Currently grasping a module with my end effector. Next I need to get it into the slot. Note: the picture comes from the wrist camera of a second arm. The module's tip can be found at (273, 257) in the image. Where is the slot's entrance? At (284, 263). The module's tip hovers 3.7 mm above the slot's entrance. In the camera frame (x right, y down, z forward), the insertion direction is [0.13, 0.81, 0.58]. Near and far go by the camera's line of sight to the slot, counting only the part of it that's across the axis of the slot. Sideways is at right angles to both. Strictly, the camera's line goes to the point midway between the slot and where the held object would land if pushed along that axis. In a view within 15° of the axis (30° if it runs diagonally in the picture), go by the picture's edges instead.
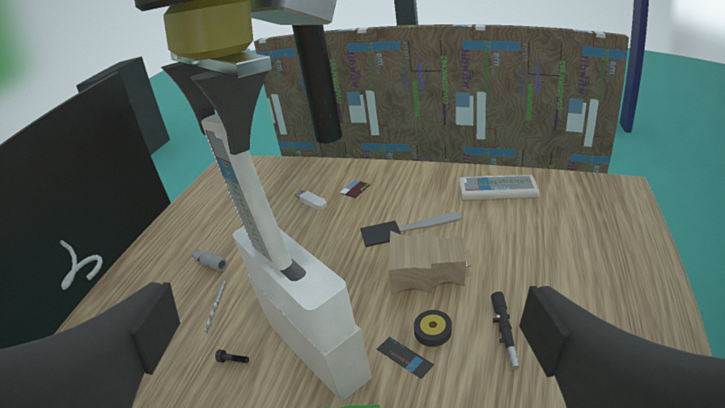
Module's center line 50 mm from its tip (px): (243, 187)
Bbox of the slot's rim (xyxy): [264, 246, 305, 281]
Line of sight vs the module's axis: 59 degrees
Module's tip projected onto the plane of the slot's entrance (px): (274, 261)
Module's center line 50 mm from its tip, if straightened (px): (250, 191)
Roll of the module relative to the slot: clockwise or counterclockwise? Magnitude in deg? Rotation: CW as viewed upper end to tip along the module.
0 degrees
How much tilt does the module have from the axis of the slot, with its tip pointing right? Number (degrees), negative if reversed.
3
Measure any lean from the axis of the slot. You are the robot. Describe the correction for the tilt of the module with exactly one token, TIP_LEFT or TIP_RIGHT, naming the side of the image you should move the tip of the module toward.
TIP_LEFT
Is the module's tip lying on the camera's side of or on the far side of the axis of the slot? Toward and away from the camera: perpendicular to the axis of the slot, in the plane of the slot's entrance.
Far side
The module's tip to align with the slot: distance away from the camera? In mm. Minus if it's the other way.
-4
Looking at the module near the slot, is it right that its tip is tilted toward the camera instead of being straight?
Yes
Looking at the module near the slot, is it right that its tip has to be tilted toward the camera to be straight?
No
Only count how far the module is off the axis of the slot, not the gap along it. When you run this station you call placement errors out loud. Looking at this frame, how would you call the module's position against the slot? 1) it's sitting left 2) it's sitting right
1
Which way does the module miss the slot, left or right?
left
